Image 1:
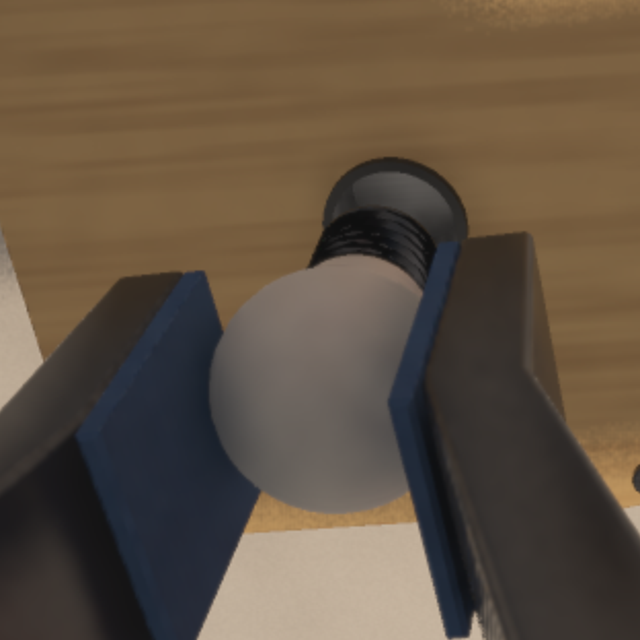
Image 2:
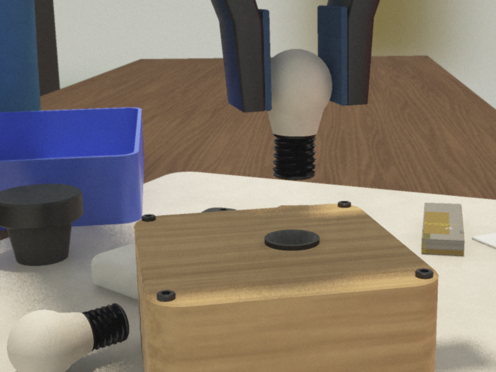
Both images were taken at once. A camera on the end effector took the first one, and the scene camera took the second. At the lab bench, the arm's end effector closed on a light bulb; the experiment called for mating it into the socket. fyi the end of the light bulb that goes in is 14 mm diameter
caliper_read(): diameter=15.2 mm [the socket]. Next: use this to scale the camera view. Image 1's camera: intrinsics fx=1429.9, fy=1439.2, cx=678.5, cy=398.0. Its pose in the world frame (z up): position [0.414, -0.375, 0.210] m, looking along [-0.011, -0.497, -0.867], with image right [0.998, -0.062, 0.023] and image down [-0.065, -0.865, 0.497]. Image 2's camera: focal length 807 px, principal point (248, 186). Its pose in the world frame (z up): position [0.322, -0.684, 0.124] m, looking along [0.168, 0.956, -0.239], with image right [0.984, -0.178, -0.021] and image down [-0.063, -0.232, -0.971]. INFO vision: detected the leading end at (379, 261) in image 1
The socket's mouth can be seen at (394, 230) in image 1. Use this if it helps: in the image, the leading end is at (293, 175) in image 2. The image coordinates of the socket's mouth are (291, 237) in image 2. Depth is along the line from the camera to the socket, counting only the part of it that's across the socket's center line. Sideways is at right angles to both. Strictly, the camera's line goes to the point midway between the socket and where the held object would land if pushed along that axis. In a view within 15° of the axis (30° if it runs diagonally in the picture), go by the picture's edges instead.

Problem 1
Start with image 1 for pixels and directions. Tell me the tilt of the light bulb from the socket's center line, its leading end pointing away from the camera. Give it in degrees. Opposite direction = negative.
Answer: 1
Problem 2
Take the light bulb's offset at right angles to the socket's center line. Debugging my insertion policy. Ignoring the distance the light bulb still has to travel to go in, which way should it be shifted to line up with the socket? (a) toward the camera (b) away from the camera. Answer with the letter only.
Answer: b
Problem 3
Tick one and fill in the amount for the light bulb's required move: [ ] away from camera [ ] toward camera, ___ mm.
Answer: Away from camera, 4.7 mm
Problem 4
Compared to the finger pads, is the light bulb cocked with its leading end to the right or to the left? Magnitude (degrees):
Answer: left, 2°
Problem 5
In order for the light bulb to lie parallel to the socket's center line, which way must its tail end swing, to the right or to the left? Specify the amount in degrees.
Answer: left, 1°
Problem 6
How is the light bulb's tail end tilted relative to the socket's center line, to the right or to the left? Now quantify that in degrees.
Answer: right, 1°
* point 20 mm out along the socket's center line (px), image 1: (367, 302)
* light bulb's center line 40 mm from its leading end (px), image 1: (318, 454)
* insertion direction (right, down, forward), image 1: [-0.02, -0.50, 0.87]
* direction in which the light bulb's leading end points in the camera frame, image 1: [-0.05, -0.49, 0.87]
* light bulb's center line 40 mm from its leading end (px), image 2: (296, 49)
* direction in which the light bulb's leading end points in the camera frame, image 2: [-0.01, 0.97, 0.23]
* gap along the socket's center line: 19.2 mm
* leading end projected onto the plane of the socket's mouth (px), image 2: (294, 233)
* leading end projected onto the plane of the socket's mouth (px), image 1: (404, 195)
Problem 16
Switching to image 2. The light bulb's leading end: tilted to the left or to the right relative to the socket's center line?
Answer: left
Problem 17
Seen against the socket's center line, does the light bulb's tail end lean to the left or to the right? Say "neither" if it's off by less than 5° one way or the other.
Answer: neither
